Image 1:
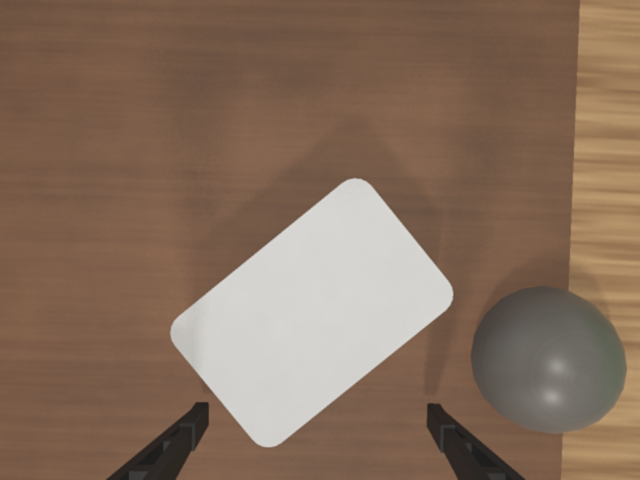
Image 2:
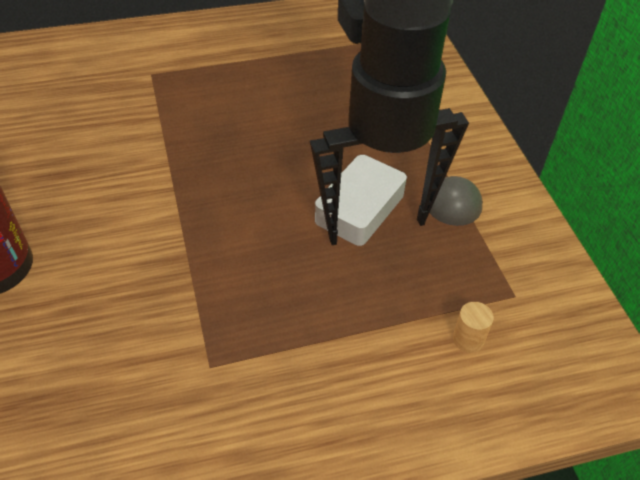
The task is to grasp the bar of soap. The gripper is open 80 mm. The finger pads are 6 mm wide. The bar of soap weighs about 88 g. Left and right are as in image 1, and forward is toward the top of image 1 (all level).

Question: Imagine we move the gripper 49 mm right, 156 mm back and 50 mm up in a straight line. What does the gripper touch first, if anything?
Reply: Nothing
